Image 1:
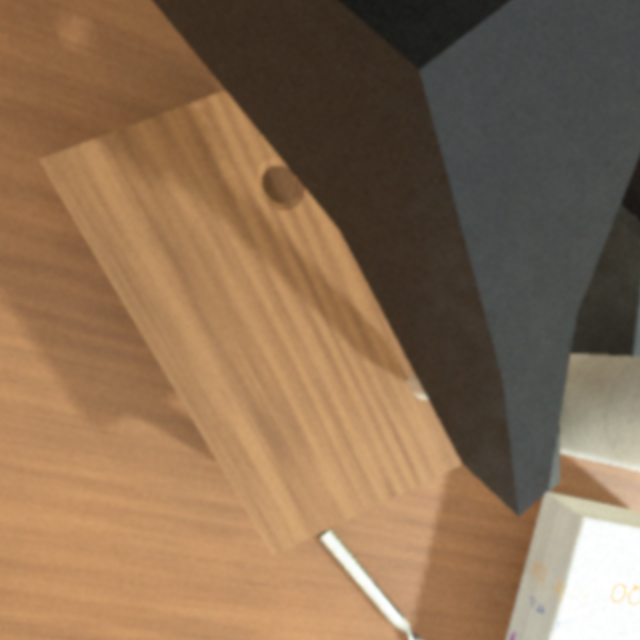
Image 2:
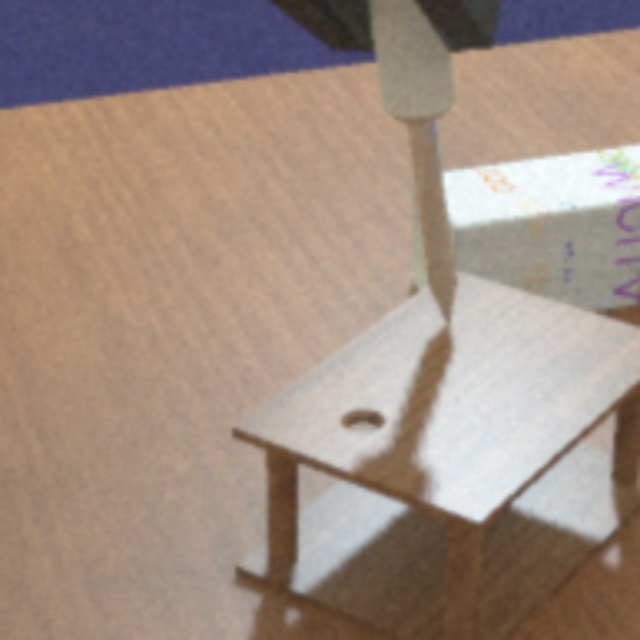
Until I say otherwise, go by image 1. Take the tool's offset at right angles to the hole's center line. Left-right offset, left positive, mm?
-16.8 mm
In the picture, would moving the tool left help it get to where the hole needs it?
Yes
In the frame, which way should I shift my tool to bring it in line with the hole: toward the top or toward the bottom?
top
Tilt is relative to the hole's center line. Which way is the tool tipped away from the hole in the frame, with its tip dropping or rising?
dropping
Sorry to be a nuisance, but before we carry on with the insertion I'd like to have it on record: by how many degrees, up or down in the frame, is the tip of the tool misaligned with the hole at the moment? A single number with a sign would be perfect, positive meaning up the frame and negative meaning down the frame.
-4.5°
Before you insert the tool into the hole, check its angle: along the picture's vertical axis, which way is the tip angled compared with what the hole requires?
Down
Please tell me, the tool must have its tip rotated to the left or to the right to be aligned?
To the right.
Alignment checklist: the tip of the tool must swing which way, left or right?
right
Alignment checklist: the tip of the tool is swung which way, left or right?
left
